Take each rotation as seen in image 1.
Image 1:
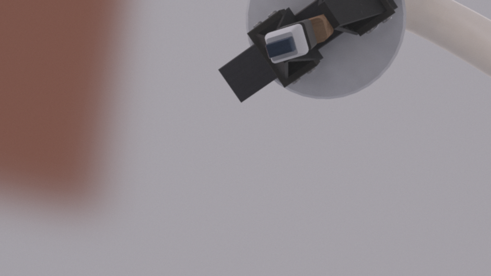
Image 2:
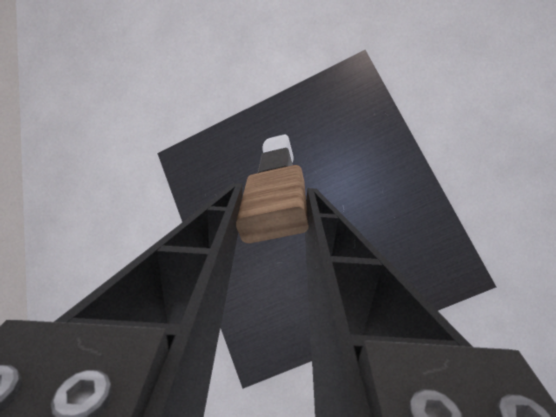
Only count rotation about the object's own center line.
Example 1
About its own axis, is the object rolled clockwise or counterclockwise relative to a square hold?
Clockwise
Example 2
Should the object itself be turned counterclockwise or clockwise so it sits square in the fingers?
Counterclockwise
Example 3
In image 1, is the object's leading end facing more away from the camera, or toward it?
Toward
